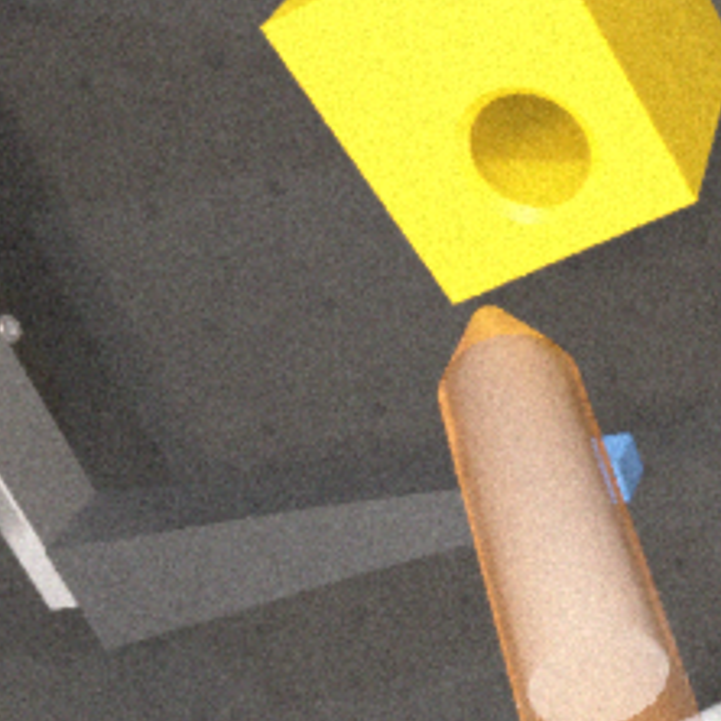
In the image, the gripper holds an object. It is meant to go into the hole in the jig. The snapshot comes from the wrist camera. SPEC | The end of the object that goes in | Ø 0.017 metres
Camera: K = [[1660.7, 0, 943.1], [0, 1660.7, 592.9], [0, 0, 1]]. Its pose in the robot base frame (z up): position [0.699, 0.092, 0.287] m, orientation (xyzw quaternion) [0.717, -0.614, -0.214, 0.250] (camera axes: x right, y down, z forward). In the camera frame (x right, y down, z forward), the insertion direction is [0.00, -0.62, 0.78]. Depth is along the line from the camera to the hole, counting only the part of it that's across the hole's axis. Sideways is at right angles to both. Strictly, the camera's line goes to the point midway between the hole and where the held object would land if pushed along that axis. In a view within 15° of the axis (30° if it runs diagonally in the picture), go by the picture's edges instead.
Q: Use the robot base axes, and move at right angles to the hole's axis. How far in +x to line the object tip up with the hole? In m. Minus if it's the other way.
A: +0.0045
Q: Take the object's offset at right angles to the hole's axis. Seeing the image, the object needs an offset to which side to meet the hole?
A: The left
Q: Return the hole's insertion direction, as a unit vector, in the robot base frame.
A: [0.00, 0.00, -1.00]
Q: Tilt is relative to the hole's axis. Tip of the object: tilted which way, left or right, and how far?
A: 22° to the left
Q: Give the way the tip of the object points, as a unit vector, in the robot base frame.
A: [0.07, 0.37, -0.93]
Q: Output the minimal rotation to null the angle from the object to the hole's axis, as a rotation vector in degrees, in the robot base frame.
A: [-22, 4, 0]
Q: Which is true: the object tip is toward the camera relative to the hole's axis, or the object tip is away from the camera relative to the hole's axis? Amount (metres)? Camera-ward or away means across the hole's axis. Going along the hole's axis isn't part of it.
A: Away, 0.0033 m
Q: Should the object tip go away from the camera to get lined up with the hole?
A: No
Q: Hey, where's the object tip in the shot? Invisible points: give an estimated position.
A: (488, 320)
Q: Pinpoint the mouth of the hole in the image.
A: (527, 157)
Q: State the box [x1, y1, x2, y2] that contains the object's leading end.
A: [471, 306, 505, 334]
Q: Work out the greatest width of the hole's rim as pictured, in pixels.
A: 128 px
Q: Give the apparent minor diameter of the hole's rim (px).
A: 108 px
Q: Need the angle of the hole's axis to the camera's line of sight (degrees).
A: 27°
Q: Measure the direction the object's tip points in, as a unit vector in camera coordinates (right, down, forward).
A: [-0.35, -0.68, 0.65]
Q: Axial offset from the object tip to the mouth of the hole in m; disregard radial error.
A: 0.0389 m
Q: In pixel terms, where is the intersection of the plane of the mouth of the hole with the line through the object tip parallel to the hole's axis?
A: (546, 188)
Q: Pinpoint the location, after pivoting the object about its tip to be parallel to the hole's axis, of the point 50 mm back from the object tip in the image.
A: (385, 557)
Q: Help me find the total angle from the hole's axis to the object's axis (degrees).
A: 22°
